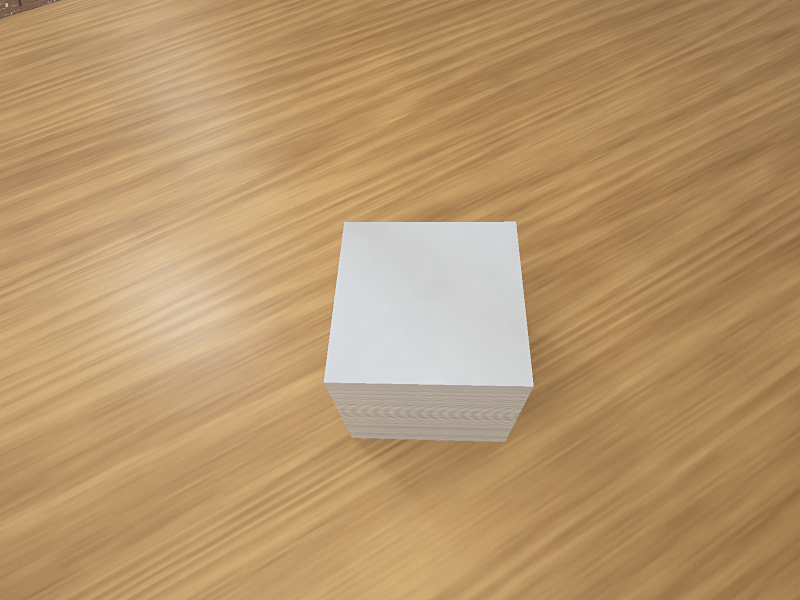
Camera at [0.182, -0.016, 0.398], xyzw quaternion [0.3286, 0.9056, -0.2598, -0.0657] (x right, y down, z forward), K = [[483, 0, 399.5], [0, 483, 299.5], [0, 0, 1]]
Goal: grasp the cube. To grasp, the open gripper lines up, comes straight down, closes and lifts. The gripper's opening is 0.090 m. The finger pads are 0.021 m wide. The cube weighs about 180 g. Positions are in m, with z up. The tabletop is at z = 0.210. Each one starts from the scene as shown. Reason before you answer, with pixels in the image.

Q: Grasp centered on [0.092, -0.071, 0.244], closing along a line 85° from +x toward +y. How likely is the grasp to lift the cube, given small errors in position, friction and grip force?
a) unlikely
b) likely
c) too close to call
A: Open fingertips: [441, 208] and [604, 372]
Their height above the table: 0.034 m
Way in: clear.
The fingers overlap it by 0.025 m from their tips.
They meet a corner or a slope.
That's too steep for friction to hold.
Answer: a

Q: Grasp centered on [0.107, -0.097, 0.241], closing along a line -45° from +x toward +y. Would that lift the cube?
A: Open fingertips: [326, 257] and [553, 270]
Their height above the table: 0.031 m
Way in: clear.
The fingers overlap it by 0.028 m from their tips.
Width at the pads: 0.058 m
Once gripped, the pads press on it head-on.
Weight: about 180 g
Center of mass: [428, 337], 0.028 m horizontally from the middle of where it's gripped
The pads can hold that.
Answer: Yes
